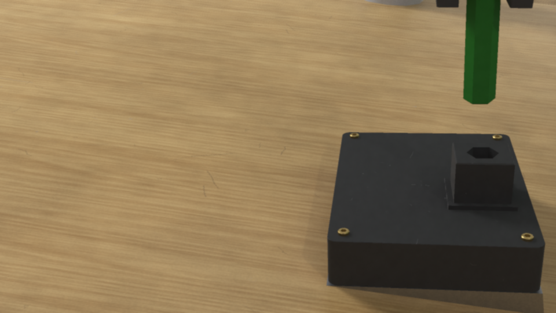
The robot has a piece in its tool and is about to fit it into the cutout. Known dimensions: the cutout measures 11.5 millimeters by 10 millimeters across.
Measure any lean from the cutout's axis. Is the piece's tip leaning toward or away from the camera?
It's leaning away from the camera.
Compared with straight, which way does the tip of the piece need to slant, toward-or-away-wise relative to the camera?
Toward the camera
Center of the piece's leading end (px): (479,99)
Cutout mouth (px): (482,152)
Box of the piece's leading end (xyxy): [465, 94, 493, 104]
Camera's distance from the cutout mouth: 29.4 cm
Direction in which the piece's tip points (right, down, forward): [0.07, 0.88, 0.46]
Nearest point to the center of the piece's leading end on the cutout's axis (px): (486,101)
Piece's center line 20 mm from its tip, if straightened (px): (482,44)
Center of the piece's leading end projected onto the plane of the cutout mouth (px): (475,150)
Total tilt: 3°
